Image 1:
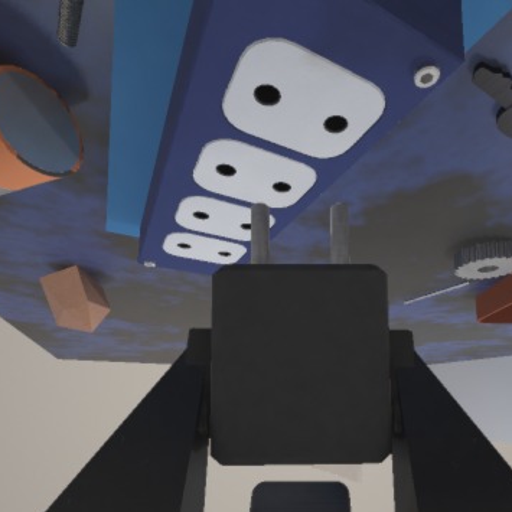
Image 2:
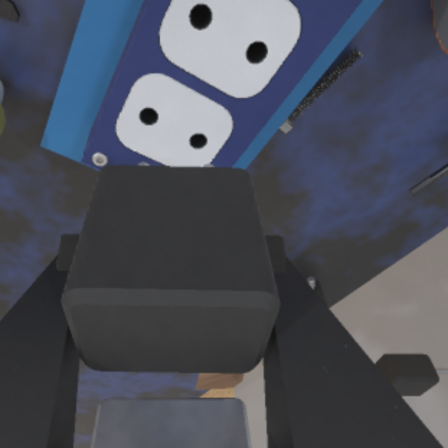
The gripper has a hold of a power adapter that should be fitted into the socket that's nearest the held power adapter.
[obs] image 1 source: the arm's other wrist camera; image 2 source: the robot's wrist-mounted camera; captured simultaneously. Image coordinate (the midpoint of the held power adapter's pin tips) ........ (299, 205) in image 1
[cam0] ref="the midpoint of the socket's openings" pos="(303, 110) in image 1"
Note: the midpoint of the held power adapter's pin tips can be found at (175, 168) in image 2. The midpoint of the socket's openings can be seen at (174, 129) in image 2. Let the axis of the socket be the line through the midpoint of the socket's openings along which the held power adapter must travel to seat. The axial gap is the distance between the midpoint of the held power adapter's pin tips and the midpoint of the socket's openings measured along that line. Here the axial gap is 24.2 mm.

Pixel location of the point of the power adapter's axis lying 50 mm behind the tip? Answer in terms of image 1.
(301, 416)
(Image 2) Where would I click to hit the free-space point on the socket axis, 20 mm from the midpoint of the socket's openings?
(173, 164)
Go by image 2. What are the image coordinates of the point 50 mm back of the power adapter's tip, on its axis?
(171, 306)
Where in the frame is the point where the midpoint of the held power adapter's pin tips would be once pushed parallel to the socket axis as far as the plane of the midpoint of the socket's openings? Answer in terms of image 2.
(175, 125)
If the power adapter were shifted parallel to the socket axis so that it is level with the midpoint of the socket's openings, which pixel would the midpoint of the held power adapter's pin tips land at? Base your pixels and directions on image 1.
(300, 115)
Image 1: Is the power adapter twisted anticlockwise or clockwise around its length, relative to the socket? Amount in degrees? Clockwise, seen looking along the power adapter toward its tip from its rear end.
Anticlockwise, 28°
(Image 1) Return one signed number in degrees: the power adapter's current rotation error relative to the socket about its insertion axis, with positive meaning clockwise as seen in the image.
-28
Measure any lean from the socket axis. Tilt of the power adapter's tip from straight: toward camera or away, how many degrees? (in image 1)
Toward, 3°
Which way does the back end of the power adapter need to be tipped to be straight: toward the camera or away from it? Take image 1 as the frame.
The back end needs to be tipped toward the camera.
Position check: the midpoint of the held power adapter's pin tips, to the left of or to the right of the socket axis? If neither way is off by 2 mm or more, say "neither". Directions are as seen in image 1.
neither
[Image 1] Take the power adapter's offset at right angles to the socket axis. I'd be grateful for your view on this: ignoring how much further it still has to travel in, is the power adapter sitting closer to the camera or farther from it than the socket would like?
farther
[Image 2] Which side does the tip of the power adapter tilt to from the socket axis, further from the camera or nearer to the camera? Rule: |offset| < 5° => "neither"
neither
